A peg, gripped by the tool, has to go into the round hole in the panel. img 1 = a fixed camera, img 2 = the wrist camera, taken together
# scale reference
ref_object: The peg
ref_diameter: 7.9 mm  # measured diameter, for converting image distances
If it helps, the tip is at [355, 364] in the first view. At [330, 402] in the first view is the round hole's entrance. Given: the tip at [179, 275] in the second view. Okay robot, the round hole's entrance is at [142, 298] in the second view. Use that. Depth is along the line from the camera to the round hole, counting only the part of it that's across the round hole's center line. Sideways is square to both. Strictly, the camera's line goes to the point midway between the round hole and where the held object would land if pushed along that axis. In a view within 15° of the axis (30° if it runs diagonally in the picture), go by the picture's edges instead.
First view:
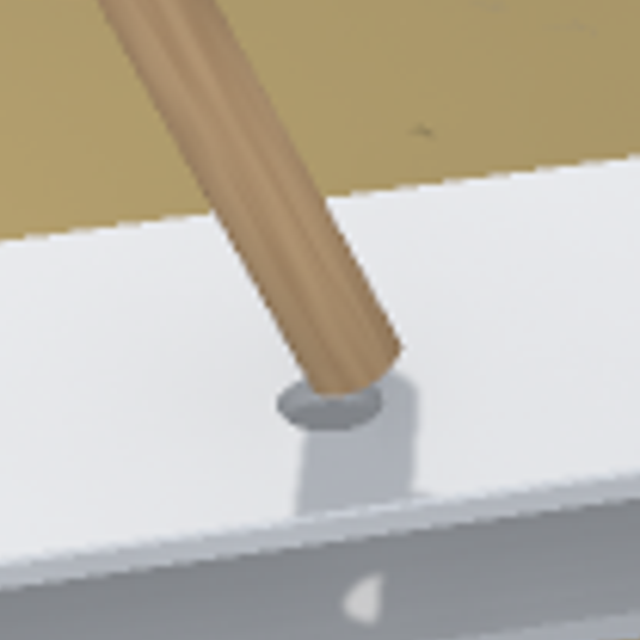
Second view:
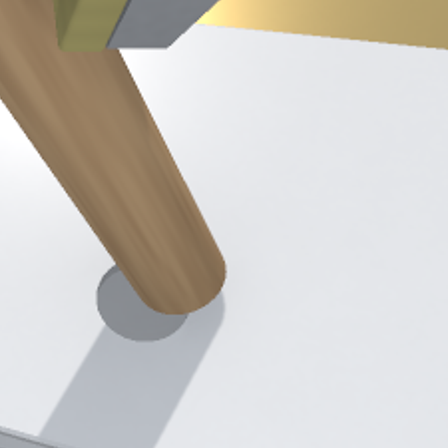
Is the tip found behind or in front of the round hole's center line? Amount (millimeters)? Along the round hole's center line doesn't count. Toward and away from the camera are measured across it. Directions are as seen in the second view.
2.5 mm behind

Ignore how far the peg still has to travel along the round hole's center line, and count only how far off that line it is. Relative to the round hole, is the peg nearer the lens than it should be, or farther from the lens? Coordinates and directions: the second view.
Farther

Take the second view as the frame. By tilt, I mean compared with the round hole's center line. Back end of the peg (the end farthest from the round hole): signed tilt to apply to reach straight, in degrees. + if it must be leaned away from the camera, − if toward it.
-3°

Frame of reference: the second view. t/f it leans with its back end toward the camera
false

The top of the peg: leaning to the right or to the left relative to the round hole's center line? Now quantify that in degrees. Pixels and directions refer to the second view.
23° left

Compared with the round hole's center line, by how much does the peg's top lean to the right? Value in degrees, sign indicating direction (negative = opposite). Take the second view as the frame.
-23
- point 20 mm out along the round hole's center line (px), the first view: [322, 183]
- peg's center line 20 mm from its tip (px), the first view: [247, 166]
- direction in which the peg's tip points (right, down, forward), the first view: [0.40, 0.76, 0.51]
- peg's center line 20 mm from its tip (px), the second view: [104, 150]
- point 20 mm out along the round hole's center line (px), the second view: [165, 210]
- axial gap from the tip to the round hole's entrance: 1.7 mm
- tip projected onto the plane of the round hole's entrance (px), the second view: [177, 281]
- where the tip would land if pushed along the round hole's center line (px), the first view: [356, 383]

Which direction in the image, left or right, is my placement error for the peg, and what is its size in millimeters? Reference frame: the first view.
Right, 2.1 mm

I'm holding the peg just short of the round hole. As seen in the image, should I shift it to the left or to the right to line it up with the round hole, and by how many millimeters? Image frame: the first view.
To the left, 2.1 mm
